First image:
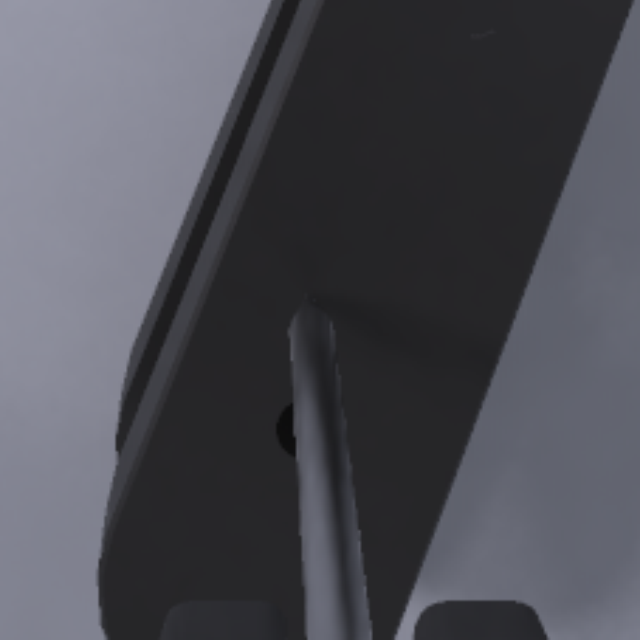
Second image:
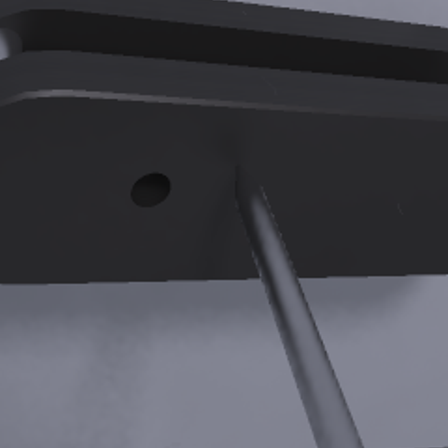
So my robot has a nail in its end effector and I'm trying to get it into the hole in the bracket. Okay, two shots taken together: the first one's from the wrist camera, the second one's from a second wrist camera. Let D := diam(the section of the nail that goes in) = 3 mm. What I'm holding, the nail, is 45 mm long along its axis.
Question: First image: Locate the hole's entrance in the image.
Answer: [304, 429]

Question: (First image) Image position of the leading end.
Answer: [308, 297]

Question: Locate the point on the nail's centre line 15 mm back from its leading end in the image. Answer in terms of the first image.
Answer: [320, 429]

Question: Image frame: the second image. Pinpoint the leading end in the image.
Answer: [238, 166]

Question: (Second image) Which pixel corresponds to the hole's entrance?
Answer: [151, 190]

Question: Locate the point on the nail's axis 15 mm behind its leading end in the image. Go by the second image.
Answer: [280, 281]

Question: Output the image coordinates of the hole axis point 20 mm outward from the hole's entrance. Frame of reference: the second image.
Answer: [188, 375]

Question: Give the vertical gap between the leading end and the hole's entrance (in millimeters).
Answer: 0

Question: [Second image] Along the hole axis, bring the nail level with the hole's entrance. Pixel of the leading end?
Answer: [238, 165]

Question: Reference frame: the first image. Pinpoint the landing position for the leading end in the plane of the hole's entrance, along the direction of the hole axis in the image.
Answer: [308, 296]

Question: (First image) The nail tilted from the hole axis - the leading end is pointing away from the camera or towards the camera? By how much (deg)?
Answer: 0 degrees

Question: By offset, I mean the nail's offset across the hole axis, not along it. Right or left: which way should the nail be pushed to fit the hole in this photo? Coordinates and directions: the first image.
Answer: It should be pushed to the left.

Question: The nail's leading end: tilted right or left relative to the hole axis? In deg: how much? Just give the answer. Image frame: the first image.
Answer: 2 degrees right

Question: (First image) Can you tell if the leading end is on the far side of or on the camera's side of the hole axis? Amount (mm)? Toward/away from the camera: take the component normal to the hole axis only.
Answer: 9 mm to the camera's side

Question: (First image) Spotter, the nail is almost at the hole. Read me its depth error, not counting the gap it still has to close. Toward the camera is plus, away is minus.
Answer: +9 mm
